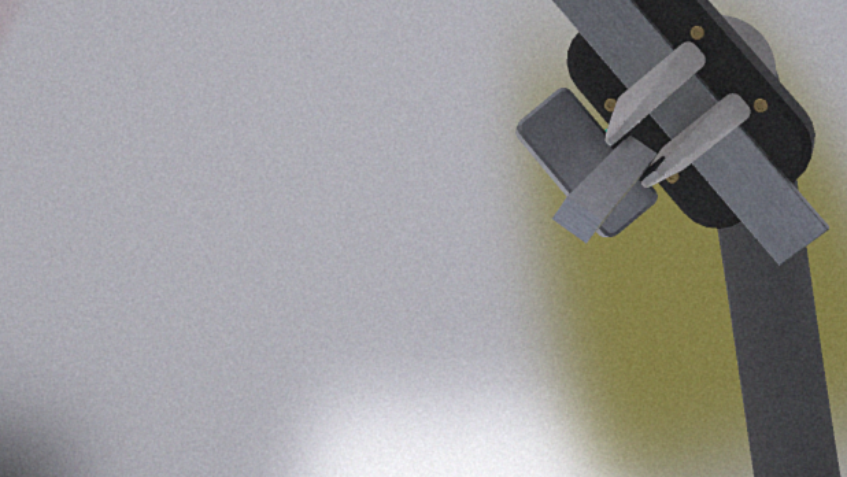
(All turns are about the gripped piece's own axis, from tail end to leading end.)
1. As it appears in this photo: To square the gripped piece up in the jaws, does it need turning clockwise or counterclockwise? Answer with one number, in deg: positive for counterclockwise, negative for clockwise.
-15.4
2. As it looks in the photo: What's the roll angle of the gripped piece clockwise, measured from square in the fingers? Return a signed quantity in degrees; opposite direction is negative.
-15.4
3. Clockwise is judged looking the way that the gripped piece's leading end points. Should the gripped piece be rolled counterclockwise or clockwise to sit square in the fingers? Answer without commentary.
counterclockwise
